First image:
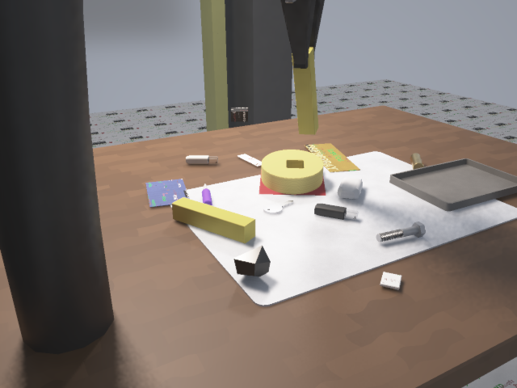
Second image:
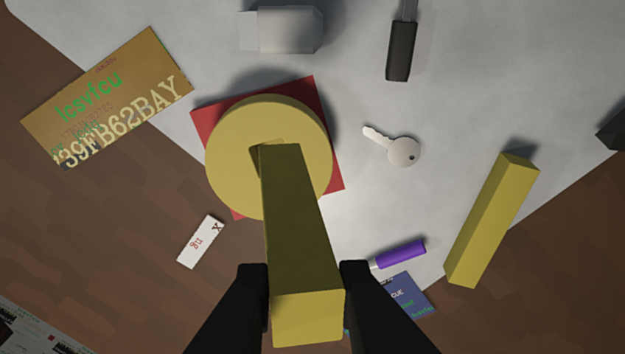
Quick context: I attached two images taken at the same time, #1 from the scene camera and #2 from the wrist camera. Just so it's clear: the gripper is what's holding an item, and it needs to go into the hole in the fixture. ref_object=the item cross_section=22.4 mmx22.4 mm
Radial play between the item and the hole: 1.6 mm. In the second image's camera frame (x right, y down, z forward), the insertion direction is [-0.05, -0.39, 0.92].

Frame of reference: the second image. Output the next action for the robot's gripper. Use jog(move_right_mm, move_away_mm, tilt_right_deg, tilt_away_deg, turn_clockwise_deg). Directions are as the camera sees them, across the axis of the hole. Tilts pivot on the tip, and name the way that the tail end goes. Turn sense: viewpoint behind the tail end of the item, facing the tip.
jog(-5.5, 20.2, -7, -5, -16)
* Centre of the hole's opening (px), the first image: (295, 163)
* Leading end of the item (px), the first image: (308, 130)
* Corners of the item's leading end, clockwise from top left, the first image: (302, 126), (318, 126), (315, 134), (298, 134)
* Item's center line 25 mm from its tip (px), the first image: (307, 113)
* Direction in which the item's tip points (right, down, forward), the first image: [0.13, 0.80, 0.58]
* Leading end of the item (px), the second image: (279, 162)
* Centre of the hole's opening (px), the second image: (271, 158)
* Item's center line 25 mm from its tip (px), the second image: (283, 185)
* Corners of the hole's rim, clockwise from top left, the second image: (247, 147), (282, 136), (294, 169), (259, 179)
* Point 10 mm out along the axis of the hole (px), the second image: (270, 163)
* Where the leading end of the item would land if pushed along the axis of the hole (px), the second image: (282, 132)
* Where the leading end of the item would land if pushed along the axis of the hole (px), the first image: (306, 168)

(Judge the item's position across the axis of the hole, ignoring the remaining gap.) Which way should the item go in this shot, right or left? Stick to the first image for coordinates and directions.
It should go left.

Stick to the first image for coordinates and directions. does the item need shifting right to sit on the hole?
no
